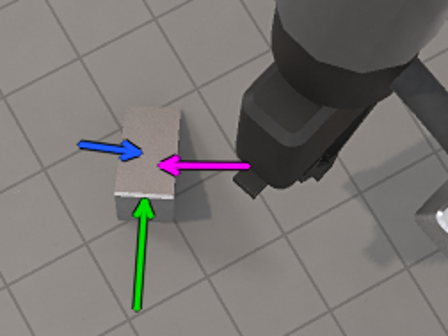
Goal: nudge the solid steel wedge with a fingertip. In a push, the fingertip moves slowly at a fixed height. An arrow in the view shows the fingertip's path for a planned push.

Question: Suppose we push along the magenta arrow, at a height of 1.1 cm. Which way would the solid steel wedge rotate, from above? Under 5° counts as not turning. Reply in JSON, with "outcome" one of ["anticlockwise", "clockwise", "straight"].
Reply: {"outcome": "anticlockwise"}
